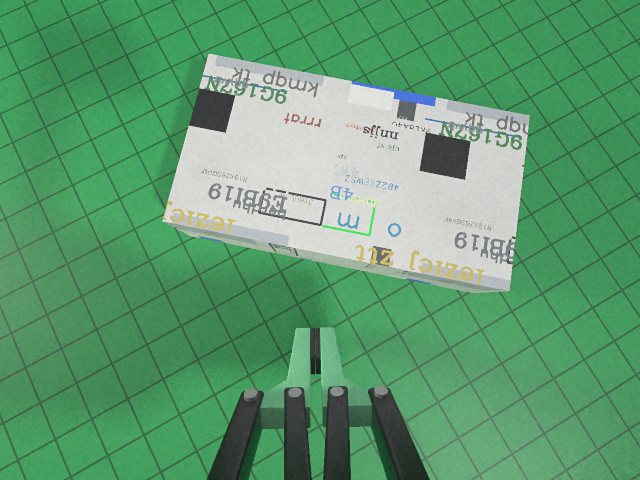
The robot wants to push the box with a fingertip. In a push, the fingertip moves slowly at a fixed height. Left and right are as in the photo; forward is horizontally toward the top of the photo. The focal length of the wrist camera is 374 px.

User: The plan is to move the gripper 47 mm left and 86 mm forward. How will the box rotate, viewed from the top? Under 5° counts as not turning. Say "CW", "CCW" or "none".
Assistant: CW

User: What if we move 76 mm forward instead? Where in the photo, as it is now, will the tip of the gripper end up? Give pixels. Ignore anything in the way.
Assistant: [315, 177]

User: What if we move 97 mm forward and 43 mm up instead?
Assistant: [315, 88]
